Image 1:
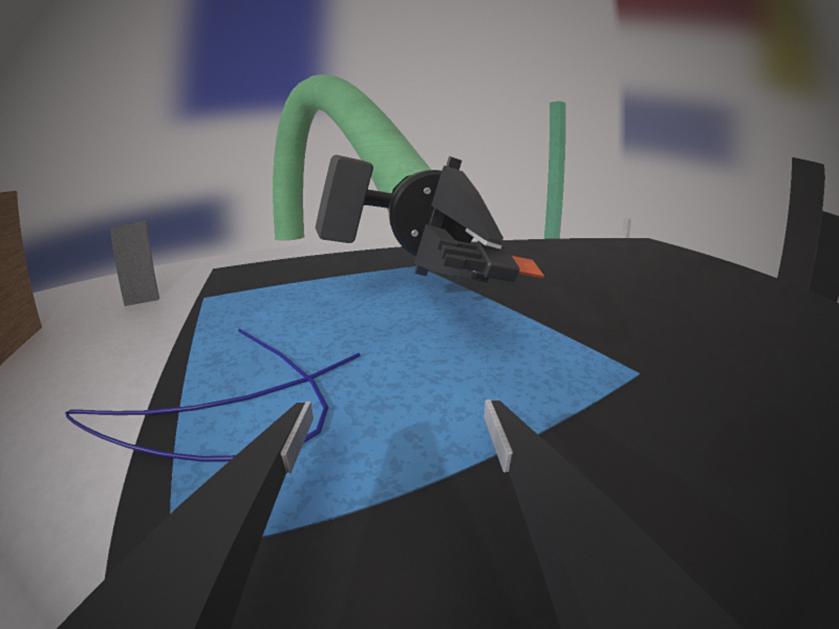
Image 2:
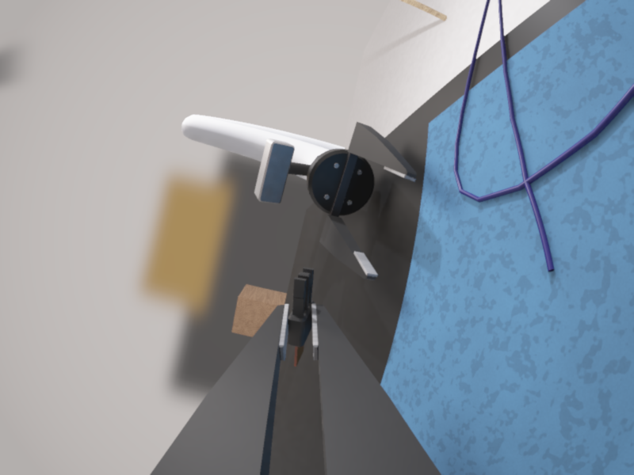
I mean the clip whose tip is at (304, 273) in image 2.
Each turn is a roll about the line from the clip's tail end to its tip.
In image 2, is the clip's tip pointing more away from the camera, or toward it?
Toward

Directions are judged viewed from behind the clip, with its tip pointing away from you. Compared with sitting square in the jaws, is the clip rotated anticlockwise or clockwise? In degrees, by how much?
Anticlockwise, 14°
